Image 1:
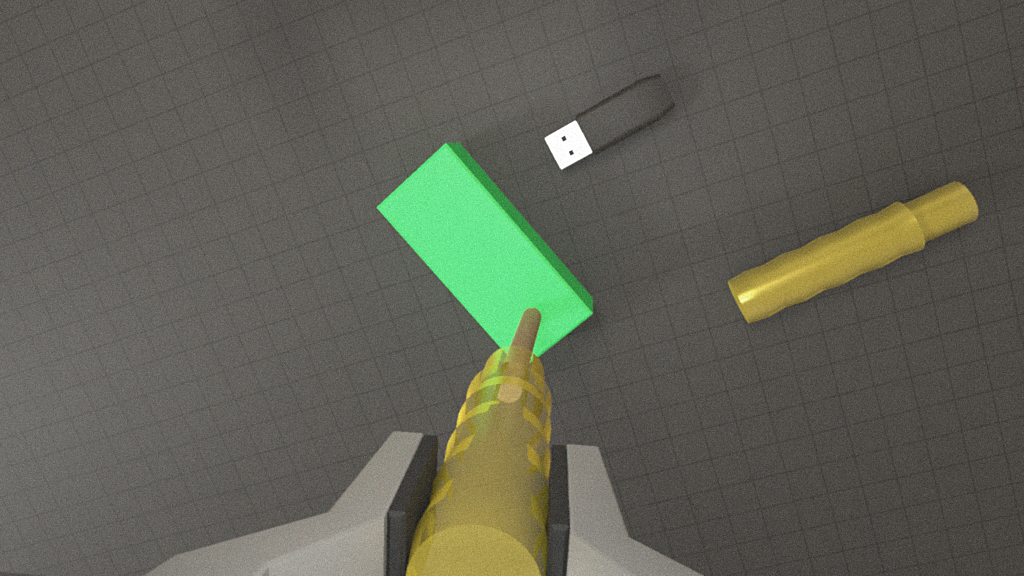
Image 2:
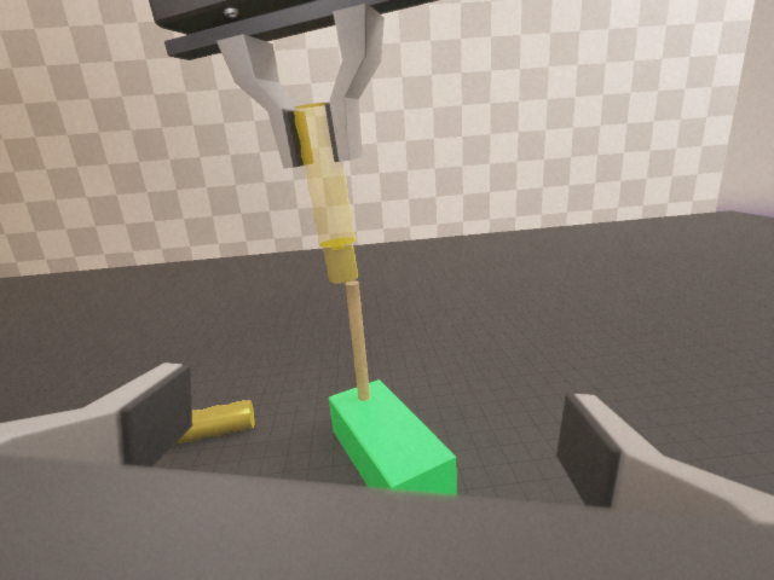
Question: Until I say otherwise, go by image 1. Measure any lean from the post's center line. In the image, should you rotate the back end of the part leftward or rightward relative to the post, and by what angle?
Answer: Leftward, 2.3°

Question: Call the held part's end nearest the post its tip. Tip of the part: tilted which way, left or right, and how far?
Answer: 2.3° to the left

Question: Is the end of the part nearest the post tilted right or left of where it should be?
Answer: left

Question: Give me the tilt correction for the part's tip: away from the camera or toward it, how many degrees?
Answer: Toward the camera, 2.4°

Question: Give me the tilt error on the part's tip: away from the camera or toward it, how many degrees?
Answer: Away from the camera, 2.4°

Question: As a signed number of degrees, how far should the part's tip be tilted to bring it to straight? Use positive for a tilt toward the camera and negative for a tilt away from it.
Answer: +2.4°

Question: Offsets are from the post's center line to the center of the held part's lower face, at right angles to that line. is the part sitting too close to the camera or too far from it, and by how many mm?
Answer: too close to the camera, 6 mm

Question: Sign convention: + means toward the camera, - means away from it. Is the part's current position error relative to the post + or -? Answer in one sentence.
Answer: The error is +.
